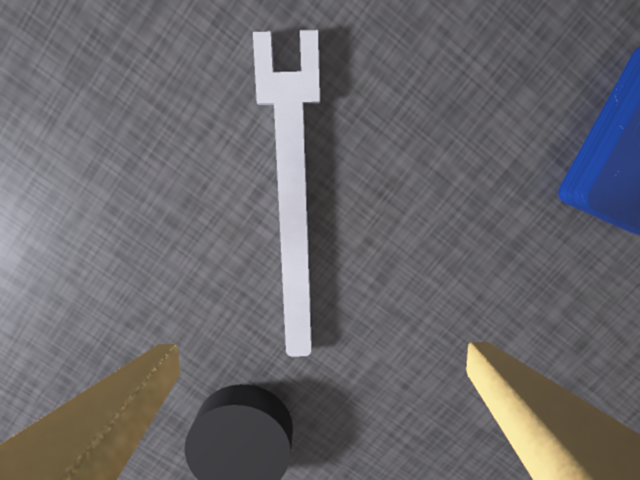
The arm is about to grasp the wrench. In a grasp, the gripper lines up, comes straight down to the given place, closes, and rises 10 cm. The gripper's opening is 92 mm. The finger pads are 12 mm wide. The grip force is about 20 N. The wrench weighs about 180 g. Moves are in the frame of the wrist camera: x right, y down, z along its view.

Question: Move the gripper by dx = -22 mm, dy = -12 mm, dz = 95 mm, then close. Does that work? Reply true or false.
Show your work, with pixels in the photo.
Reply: Open fingertips: (197, 286) and (364, 285)
Their height above the table: 5 mm
Way in: clear.
The fingers overlap it by 3 mm from their tips.
Width at the pads: 14 mm
Once gripped, the pads press on it head-on.
Weight: about 180 g
Center of mass: (292, 191), 52 mm horizontally from the middle of where it's gripped
The pads can hold that.
Answer: true
